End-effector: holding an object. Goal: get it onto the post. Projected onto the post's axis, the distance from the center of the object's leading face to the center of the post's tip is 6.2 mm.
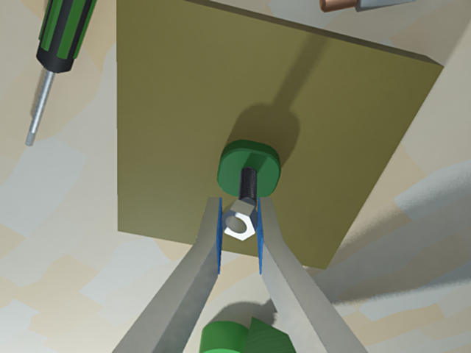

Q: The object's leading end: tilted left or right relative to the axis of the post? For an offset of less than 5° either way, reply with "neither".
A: Right

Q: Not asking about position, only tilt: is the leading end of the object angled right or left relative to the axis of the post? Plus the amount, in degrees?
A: 19° right

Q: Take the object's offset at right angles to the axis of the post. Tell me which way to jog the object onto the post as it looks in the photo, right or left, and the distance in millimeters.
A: Right, 1.5 millimeters

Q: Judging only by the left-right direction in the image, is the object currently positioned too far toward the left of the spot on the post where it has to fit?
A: Yes

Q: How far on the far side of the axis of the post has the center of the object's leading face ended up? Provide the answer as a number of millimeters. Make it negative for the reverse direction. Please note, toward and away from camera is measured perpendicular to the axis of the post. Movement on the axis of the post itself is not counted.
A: -0.6

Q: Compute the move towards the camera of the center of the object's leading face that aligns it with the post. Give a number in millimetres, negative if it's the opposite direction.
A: -0.6

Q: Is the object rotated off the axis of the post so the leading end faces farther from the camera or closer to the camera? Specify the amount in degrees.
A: 1° closer

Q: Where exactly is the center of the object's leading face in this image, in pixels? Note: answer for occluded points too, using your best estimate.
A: (242, 213)

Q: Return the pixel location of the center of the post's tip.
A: (247, 205)

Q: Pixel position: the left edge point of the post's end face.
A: (237, 204)

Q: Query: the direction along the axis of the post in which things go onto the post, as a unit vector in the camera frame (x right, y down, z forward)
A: [0.05, -0.58, 0.82]

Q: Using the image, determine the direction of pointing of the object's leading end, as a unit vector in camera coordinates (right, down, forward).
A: [0.37, -0.55, 0.75]

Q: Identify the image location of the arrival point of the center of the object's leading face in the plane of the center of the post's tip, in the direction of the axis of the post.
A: (243, 203)
